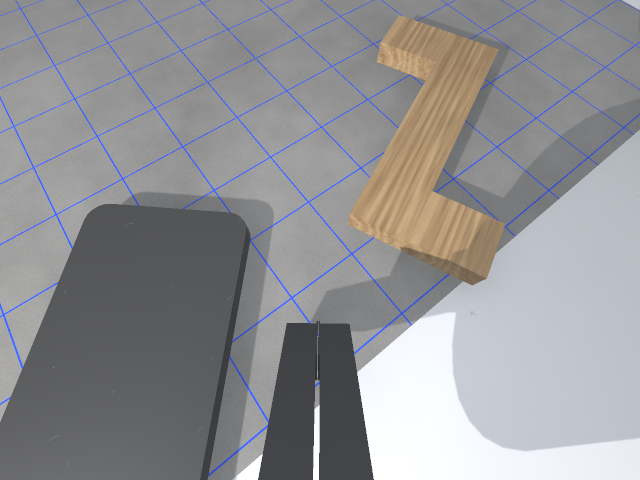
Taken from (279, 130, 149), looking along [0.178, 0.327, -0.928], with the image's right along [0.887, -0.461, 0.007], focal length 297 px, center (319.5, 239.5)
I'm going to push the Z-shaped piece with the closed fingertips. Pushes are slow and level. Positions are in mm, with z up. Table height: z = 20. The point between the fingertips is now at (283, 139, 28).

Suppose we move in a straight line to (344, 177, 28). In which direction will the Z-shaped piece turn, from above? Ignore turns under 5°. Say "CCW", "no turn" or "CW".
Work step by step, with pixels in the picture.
The push goes from (318, 332) to (395, 193).
In the picture, it goes mostly up.
The center of mass is at (430, 128).
The push's line passes through the center of mass.
Pushing up, through the center of mass, slides it with almost no turn.
Answer: no turn

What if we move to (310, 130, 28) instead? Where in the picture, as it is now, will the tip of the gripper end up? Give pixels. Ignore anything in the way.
(386, 320)

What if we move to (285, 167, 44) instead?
(286, 257)

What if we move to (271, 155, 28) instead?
(272, 309)

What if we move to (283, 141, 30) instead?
(315, 328)
